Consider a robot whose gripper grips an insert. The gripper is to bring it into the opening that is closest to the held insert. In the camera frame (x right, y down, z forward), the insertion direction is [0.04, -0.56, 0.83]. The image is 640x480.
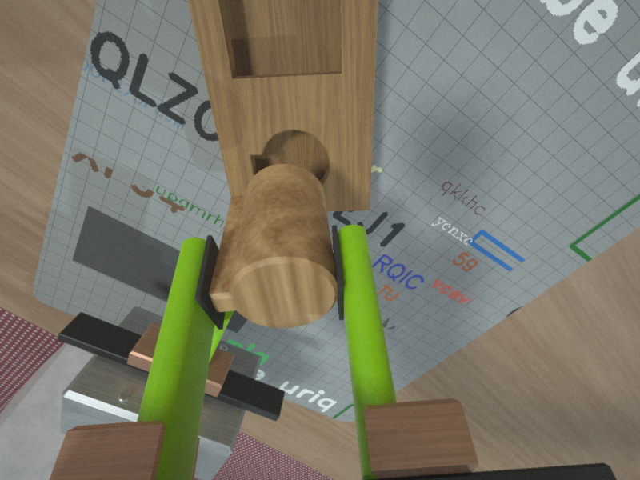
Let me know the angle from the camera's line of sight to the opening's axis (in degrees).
22°
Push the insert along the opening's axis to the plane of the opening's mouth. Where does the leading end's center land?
(294, 163)
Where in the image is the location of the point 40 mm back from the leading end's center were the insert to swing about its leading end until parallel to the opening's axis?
(266, 265)
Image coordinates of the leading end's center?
(285, 197)
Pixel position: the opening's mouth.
(295, 164)
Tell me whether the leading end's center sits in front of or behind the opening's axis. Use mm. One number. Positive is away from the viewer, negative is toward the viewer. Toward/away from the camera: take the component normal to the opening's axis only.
-0.7
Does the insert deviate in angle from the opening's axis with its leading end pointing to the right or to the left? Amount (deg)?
left, 8°
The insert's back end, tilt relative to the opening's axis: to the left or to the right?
right
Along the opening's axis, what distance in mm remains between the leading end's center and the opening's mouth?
34.5 mm
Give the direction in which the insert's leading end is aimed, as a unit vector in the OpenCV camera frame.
[-0.07, -0.66, 0.75]
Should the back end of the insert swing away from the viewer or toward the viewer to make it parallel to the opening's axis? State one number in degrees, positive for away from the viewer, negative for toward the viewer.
-5
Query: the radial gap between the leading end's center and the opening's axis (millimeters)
0.8 mm
